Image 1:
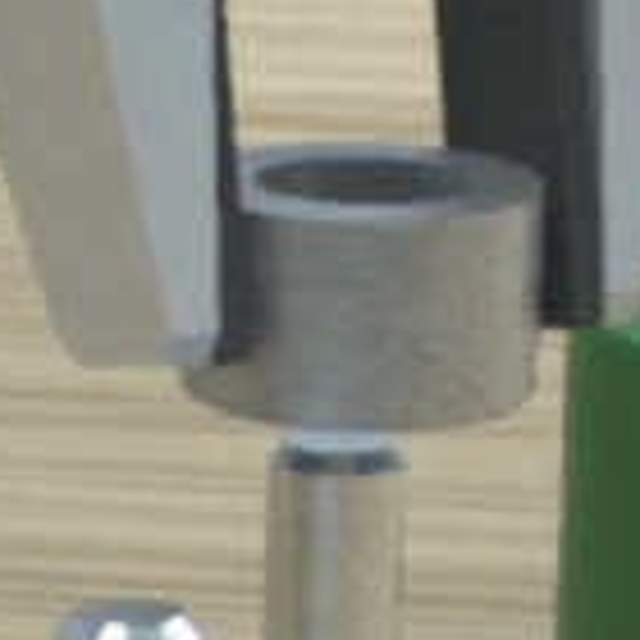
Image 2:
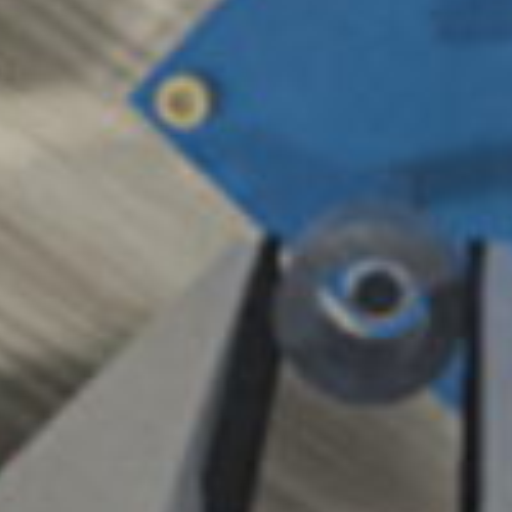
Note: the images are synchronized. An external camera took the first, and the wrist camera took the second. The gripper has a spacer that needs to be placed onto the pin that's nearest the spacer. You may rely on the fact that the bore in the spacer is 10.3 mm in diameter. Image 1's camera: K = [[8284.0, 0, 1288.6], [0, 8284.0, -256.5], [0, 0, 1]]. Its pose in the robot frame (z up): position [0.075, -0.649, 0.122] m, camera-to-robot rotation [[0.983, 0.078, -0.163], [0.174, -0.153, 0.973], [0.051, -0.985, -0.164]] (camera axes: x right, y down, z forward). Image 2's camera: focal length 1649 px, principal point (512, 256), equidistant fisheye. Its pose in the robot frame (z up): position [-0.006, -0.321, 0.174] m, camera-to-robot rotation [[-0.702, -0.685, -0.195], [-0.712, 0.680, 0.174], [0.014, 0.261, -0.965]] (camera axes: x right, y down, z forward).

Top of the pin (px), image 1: (337, 440)
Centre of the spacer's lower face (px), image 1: (357, 388)
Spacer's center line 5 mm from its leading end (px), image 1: (360, 284)
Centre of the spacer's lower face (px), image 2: (375, 284)
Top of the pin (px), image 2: (378, 293)
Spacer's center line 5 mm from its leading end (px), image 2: (372, 300)
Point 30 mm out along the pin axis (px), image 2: (353, 402)
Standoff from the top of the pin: 2.9 mm
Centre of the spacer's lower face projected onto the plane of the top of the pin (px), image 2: (377, 276)
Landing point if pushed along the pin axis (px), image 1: (355, 448)
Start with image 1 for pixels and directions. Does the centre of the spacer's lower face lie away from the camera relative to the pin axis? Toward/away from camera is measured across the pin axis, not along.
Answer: No
